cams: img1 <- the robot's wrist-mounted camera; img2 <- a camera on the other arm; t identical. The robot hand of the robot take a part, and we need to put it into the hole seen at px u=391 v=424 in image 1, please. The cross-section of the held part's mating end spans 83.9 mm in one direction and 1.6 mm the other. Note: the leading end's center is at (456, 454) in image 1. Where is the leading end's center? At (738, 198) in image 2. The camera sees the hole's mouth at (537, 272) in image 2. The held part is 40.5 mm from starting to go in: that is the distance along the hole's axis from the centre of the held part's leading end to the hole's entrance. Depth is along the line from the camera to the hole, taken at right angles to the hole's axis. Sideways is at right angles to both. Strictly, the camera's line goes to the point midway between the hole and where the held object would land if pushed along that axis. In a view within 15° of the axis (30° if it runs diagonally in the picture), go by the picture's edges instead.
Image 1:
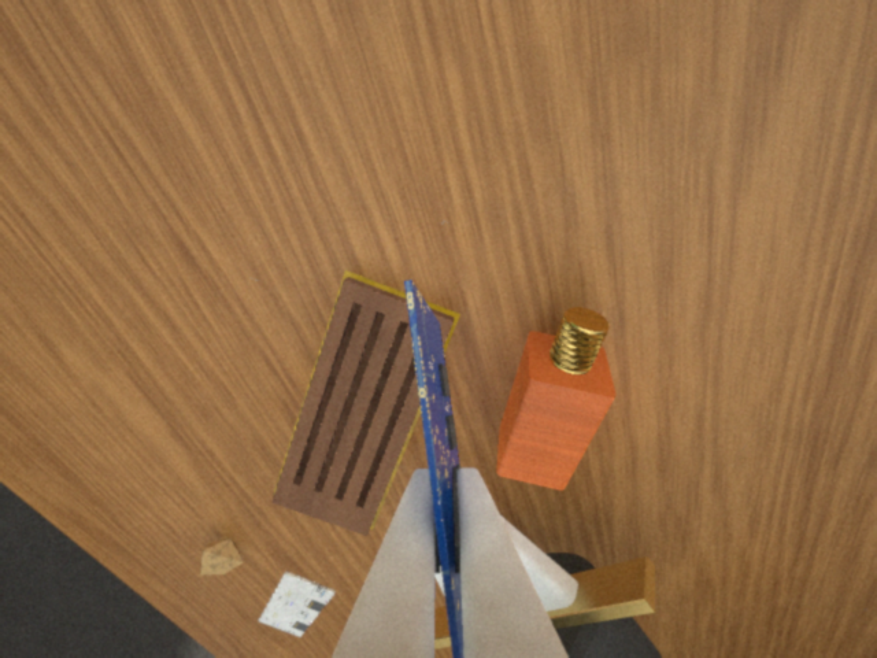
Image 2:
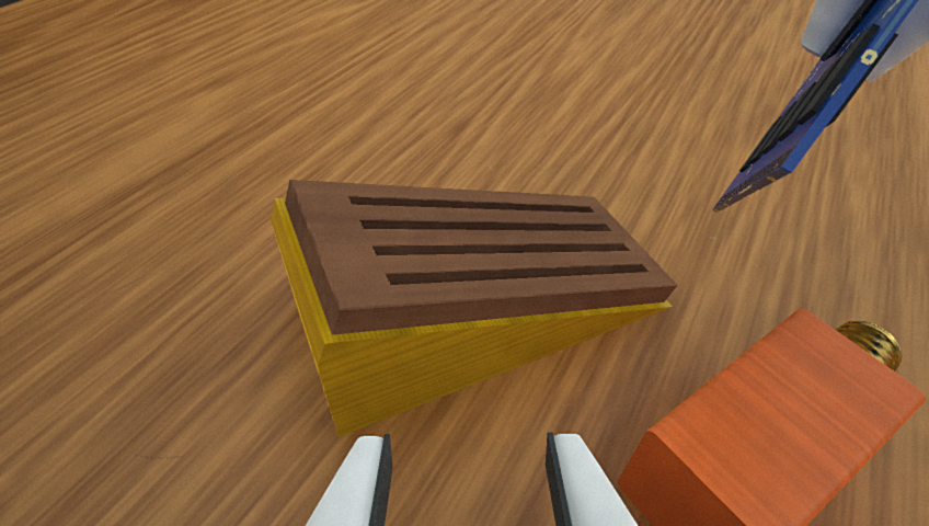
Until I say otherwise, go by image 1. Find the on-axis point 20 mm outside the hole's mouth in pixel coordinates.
(383, 449)

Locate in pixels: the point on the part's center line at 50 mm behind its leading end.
(435, 483)

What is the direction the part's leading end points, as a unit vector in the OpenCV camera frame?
[0.12, 0.17, 0.98]

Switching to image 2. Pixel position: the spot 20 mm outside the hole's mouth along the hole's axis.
(573, 211)

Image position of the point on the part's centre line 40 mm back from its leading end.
(860, 28)

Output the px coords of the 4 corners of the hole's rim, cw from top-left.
(387, 273), (641, 263), (648, 271), (392, 284)

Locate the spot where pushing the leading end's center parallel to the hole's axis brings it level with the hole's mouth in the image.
(638, 325)

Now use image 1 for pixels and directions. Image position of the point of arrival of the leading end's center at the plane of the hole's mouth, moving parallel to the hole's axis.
(456, 400)

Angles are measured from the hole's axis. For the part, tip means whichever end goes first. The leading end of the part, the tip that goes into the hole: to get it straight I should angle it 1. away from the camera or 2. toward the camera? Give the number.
2

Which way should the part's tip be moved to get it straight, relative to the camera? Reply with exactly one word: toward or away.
toward

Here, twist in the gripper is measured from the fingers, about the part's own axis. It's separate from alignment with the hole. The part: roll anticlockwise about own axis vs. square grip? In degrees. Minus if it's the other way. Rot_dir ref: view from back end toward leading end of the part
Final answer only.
7

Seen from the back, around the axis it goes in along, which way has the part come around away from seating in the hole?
Counterclockwise

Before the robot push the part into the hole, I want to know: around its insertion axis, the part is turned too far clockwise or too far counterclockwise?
Too far counterclockwise

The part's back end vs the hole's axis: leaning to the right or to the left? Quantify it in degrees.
left, 9°

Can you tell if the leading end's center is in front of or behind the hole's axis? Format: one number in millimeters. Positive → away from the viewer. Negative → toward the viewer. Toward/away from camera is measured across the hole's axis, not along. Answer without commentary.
-15

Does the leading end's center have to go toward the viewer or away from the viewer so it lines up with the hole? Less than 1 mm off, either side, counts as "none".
away

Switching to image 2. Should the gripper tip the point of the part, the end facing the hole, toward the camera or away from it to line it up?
Away from it

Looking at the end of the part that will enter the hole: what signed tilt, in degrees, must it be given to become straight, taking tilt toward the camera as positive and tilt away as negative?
-25°
